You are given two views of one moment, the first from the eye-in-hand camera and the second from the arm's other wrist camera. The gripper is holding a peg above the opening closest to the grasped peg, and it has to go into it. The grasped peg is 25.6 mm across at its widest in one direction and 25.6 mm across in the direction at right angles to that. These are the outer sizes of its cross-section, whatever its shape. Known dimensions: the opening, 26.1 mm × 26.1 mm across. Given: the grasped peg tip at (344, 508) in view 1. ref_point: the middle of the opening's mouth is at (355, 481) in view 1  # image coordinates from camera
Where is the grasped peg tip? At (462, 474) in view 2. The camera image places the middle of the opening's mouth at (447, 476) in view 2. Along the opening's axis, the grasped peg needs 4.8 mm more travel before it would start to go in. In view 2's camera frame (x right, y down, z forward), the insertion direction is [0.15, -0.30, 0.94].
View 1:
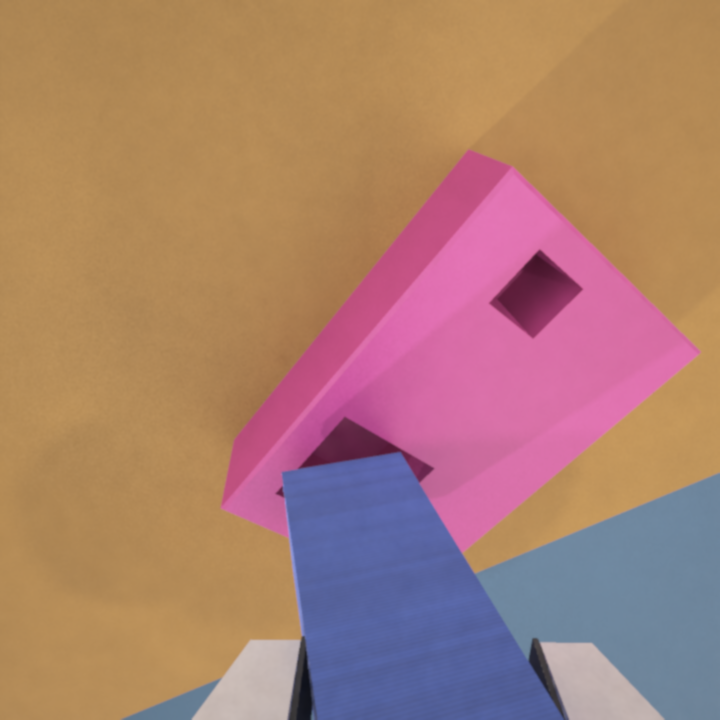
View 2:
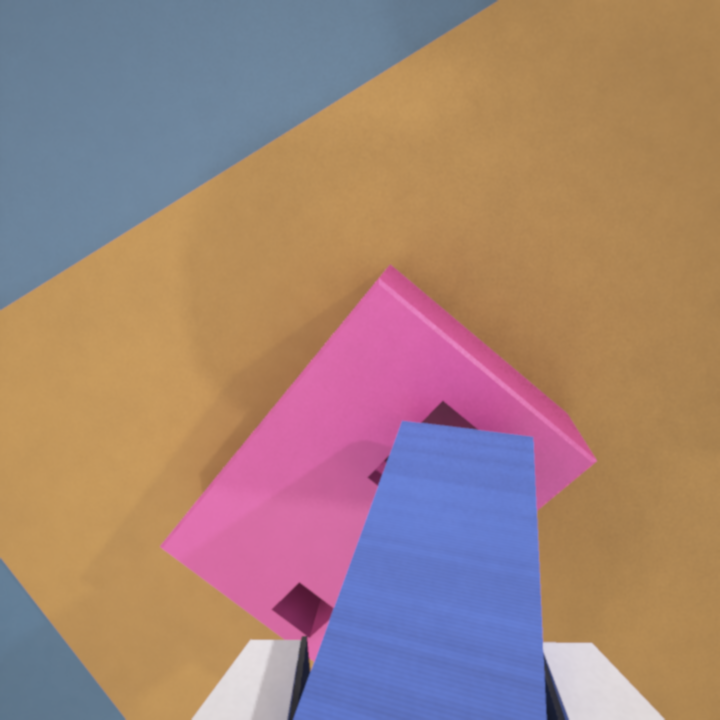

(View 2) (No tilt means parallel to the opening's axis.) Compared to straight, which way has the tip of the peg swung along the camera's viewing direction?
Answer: Toward the camera
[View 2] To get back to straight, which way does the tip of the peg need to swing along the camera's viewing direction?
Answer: Away from the camera
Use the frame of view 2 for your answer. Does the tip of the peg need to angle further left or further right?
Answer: Further left
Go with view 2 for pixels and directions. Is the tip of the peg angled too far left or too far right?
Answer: Too far right
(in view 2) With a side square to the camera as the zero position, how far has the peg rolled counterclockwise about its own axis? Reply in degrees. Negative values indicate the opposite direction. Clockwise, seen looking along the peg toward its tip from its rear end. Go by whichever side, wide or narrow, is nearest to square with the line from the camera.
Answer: 4
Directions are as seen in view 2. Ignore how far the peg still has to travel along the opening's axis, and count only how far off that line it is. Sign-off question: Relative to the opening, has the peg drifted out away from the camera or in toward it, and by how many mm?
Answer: In toward the camera, 3.2 mm
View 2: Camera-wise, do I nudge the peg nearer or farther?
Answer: farther
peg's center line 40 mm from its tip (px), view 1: (399, 674)
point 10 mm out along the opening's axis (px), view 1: (359, 514)
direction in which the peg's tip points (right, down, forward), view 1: [-0.23, -0.32, 0.92]
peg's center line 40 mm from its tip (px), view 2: (435, 658)
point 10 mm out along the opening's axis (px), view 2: (448, 501)
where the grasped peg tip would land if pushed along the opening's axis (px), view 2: (461, 463)
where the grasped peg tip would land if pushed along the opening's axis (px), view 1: (343, 493)
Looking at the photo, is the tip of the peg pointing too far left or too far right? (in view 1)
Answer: It's pointing too far left.
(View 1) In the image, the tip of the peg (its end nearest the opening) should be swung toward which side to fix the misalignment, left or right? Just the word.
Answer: right
